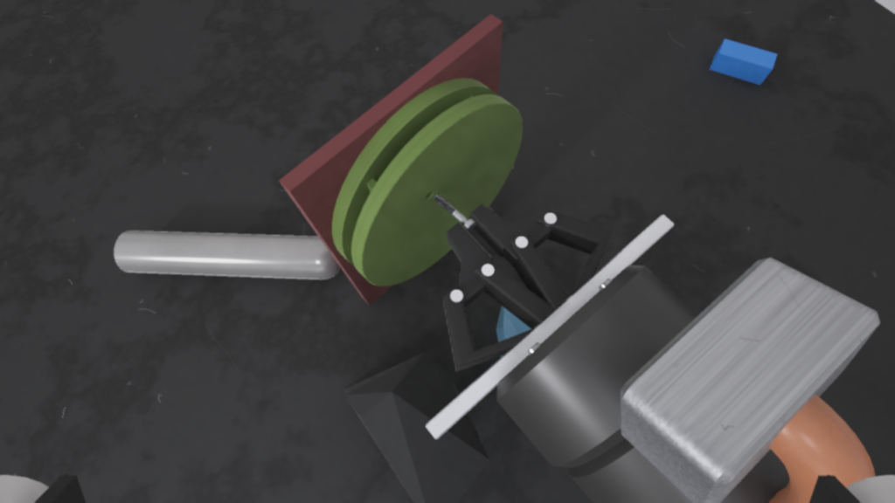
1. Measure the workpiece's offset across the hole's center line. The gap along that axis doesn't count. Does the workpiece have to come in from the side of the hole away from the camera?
No

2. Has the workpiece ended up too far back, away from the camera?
No

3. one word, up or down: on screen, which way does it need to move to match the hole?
down

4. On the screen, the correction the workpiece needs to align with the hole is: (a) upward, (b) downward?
(b) downward
